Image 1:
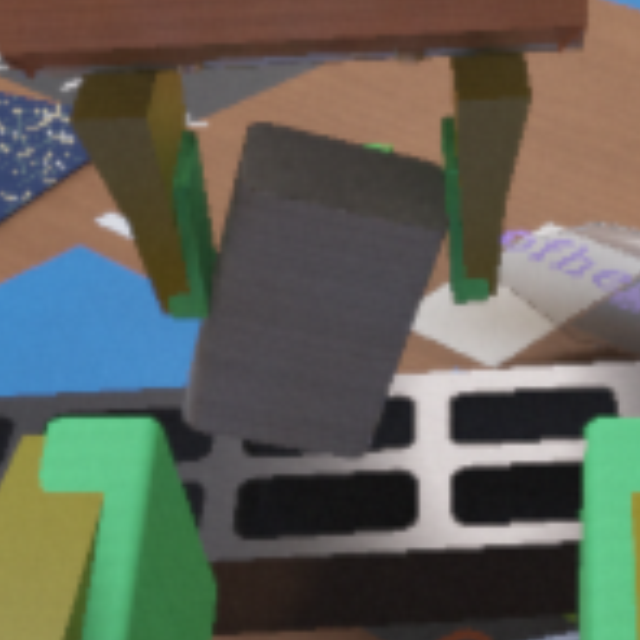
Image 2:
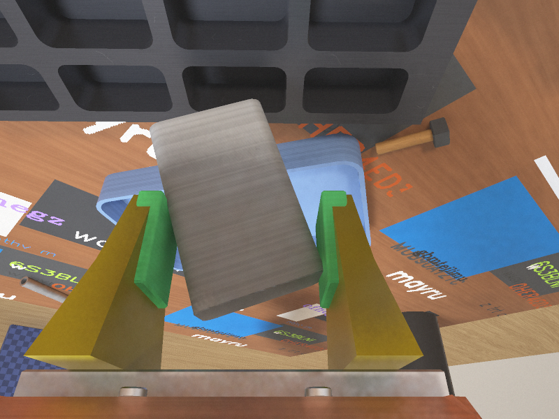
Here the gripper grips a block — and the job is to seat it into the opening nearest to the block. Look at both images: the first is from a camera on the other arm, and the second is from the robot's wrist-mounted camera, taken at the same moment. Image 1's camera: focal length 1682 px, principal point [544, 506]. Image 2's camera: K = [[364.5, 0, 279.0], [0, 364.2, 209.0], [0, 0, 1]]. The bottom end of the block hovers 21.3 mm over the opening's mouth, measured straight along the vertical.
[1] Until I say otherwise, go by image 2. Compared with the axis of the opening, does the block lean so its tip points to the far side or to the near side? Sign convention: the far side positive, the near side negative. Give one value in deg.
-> -6
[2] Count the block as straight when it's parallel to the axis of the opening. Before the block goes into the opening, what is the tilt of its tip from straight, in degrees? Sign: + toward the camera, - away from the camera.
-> +6°
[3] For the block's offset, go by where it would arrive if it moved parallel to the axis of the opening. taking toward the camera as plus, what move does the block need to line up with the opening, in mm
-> -0.8 mm
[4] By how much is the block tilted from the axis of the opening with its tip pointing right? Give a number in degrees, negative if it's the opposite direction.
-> -20
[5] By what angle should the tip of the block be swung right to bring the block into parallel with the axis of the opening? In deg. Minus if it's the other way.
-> 20
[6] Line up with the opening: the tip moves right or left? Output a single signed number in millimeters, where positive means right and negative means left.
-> 7.5
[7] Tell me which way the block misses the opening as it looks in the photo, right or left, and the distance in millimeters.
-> Left, 7.5 millimeters
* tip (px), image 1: [278, 409]
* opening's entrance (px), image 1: [326, 503]
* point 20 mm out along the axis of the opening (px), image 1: [316, 420]
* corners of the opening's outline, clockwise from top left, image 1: [238, 477], [418, 467], [419, 530], [230, 541]
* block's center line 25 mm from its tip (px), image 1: [307, 314]
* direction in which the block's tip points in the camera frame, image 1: [-0.32, 0.65, 0.70]
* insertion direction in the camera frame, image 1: [0.02, 0.79, 0.62]
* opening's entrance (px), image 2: [236, 91]
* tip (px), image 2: [209, 128]
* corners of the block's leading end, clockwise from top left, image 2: [145, 124], [260, 95], [261, 132], [163, 158]
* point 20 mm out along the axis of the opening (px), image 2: [232, 131]
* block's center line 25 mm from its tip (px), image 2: [230, 194]
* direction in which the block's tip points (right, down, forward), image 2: [-0.32, -0.88, 0.35]
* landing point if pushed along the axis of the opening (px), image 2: [215, 85]
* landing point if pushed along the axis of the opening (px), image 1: [291, 498]
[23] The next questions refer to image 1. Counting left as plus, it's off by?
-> 6.8 mm
